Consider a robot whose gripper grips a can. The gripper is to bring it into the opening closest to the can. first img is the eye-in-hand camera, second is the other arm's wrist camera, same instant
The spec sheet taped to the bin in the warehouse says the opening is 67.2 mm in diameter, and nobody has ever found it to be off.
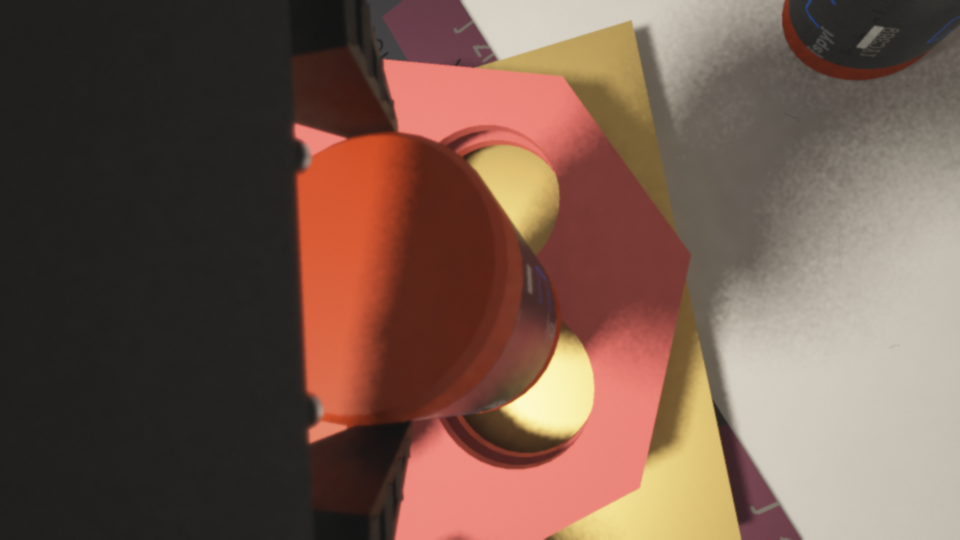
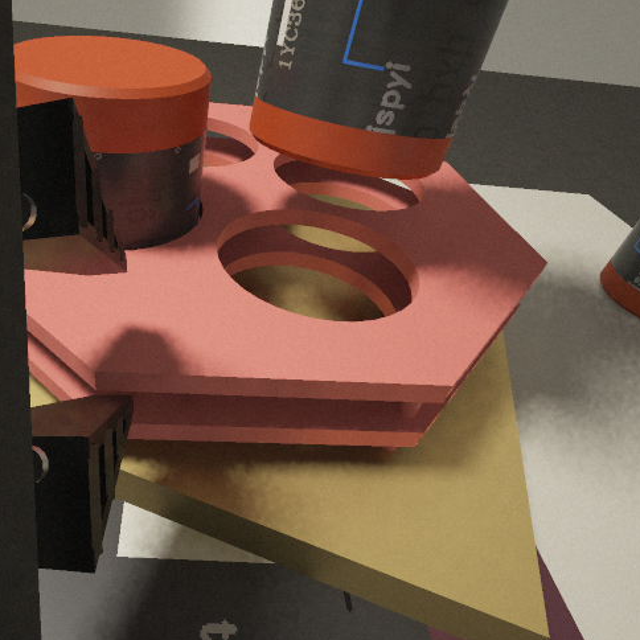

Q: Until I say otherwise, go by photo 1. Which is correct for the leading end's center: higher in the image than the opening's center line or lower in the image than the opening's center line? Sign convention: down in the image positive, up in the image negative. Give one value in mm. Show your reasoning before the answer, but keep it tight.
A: Leading end at [472, 321], opening at [508, 384]
Gap along the axis ≈ 26.6 mm
Pushed straight in, it lands at [491, 321]
Its miss has a component of 62.6 px up in the image
Scale that way ≈ 2.47 px/mm
Offset = 62.6 / 2.47 = 25.3 mm
=> -25.3
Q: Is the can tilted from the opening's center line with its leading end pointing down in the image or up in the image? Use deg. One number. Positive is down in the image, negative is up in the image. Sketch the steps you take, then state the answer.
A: Leading end at [472, 321]
50 mm back along its center line: [417, 295]
If it were straight, that would be at [419, 322]
The difference has a component of 27.0 px up in the image
At about 3.75 px/mm, that's 27.0 / 3.75 = 7.2 mm
Its back end leans asin(7.2 / 50) = 8° that way, so its leading end points down in the image
=> 8
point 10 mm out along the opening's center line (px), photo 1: [503, 387]
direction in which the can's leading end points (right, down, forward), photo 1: [0.29, 0.22, 0.93]
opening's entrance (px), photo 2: [316, 257]
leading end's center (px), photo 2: [340, 150]
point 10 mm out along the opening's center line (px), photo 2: [324, 230]
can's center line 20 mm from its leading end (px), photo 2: [359, 85]
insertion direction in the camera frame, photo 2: [-0.09, 0.75, 0.65]
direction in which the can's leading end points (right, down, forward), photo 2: [-0.15, 0.83, 0.54]
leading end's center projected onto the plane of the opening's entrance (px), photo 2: [321, 221]
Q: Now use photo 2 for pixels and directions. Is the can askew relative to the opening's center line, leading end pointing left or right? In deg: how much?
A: 1 deg left
